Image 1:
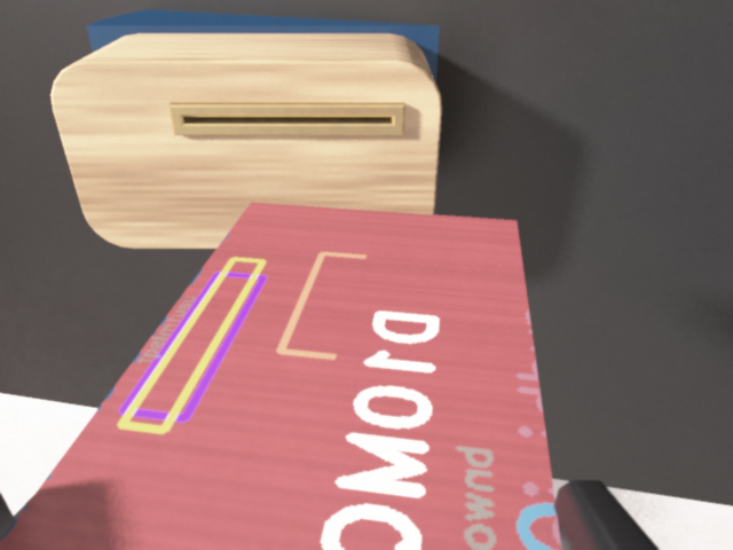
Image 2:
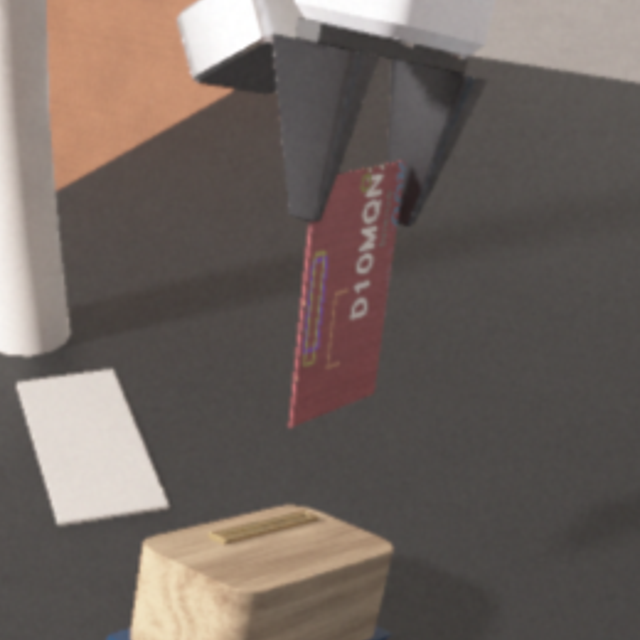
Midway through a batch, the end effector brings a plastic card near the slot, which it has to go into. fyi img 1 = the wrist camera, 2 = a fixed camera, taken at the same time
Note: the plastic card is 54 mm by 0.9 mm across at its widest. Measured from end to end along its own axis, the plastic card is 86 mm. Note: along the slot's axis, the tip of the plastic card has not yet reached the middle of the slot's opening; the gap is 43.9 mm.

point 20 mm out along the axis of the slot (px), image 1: (277, 147)
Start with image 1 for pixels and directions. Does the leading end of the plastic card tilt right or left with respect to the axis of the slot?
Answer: right
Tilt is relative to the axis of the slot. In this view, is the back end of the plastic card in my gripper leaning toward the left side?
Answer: Yes
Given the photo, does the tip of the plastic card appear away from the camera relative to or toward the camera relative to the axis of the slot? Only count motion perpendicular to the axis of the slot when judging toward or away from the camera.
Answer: away
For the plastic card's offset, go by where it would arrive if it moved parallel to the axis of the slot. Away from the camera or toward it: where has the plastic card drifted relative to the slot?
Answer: Away from it
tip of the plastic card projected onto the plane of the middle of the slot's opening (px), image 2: (311, 519)
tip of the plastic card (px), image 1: (380, 212)
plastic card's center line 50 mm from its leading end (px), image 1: (328, 383)
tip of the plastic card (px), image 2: (333, 409)
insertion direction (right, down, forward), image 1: [0.00, -0.54, 0.84]
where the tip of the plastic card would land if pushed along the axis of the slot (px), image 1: (376, 139)
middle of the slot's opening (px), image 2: (266, 523)
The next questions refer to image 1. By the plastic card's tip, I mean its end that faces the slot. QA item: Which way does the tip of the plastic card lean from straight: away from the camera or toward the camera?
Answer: The tip leans 2° toward the camera.
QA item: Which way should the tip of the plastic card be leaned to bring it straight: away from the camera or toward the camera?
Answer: The tip should be leaned 2° away from the camera.
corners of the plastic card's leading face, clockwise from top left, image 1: (257, 202), (509, 219), (508, 223), (258, 206)
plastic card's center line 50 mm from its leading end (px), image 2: (348, 276)
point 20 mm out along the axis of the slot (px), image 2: (275, 473)
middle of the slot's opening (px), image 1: (287, 120)
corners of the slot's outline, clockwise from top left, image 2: (221, 533), (304, 513), (308, 514), (224, 535)
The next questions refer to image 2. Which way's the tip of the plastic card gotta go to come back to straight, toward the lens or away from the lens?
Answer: Toward
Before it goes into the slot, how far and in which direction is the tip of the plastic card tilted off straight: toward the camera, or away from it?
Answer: 8° away from the camera
